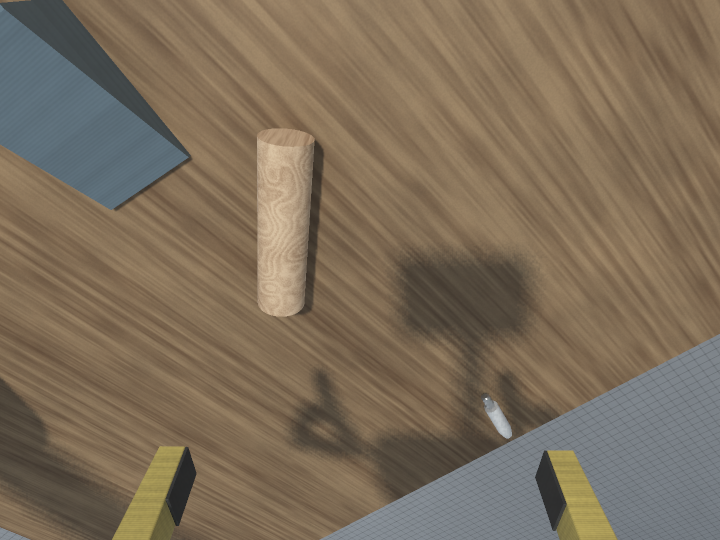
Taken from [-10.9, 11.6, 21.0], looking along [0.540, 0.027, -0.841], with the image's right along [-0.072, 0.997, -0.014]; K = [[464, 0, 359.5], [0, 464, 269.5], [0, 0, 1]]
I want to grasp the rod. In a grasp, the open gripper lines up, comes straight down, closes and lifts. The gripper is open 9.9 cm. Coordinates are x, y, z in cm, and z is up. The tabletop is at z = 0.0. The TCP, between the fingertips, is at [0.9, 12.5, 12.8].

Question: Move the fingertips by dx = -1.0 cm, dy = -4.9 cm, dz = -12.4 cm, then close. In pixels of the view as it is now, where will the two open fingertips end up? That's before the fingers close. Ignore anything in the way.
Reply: [169, 222] and [368, 223]

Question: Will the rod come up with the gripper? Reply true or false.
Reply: true
